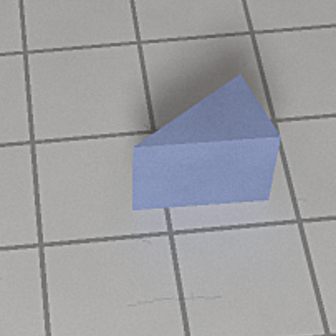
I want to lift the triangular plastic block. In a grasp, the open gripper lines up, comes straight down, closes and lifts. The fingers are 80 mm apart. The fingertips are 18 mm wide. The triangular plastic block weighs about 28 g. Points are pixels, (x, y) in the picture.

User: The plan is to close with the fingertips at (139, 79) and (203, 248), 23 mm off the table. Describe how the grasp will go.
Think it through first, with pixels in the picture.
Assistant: Way in: clear.
The fingers overlap it by 16 mm from their tips.
Width at the pads: 14 mm
Once gripped, the pads press on it about 20° from head-on.
Weight: about 28 g
Center of mass: (214, 152), 17 mm horizontally from the middle of where it's gripped
The pads can hold that.
Answer: It's held firmly, and lifts cleanly.
